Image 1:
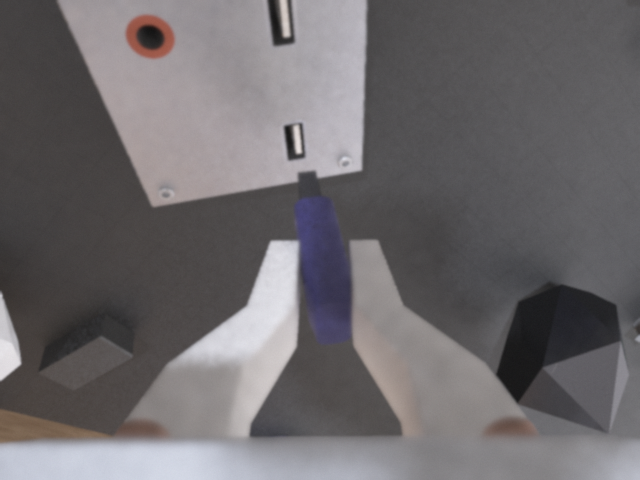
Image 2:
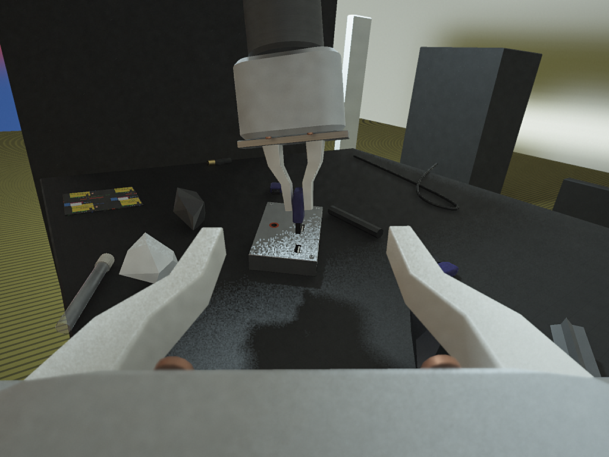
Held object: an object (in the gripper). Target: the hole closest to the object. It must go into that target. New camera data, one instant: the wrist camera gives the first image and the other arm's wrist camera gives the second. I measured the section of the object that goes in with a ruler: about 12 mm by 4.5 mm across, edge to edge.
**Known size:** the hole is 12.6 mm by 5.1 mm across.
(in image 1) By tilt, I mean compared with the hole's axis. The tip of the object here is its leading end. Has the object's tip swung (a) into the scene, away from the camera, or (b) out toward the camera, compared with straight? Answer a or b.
a
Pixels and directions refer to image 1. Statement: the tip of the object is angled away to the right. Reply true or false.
true
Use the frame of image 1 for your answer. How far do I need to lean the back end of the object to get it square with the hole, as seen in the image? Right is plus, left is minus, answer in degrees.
2°
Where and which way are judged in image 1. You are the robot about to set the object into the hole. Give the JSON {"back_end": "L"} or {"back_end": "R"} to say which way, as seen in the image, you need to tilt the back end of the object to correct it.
{"back_end": "R"}
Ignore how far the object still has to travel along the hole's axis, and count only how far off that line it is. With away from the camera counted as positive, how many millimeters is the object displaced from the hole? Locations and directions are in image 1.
-1.1 mm
